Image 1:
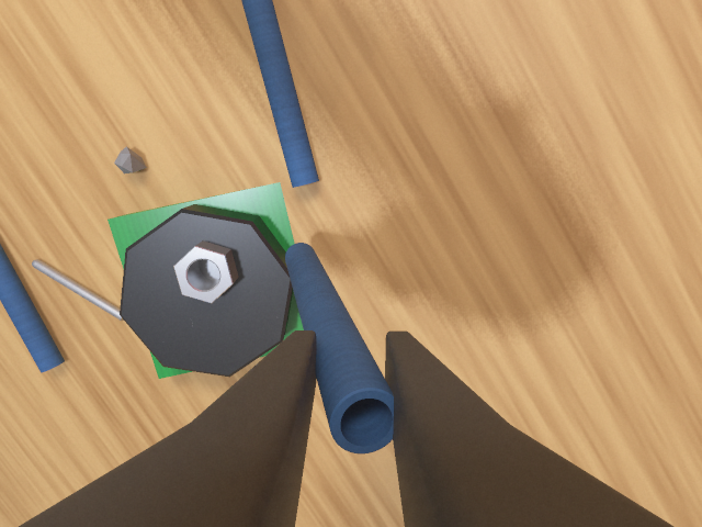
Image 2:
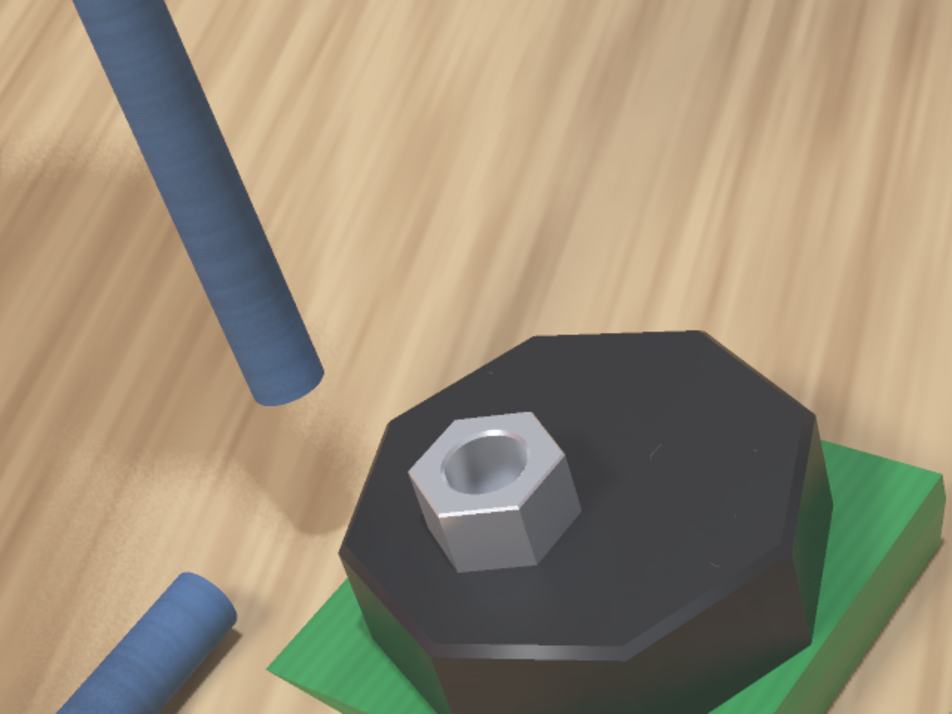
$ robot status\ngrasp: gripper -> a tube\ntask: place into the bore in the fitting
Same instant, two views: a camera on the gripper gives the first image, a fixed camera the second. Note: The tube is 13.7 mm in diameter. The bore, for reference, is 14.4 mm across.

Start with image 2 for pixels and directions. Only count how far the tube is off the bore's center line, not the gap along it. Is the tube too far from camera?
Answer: Yes
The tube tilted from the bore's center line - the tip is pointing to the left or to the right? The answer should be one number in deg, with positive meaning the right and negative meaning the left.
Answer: 2.4
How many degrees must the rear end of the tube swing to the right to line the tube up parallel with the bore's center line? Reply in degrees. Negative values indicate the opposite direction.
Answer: 2.4
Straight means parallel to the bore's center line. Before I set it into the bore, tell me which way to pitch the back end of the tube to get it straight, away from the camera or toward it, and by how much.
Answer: Toward the camera by 8.4°
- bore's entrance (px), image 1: [203, 275]
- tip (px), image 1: [300, 257]
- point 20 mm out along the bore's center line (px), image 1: [190, 286]
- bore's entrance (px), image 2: [485, 461]
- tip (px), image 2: [288, 383]
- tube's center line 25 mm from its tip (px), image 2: [237, 268]
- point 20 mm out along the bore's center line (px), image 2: [456, 373]
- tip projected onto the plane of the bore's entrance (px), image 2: [293, 395]
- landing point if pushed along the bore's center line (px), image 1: [301, 256]
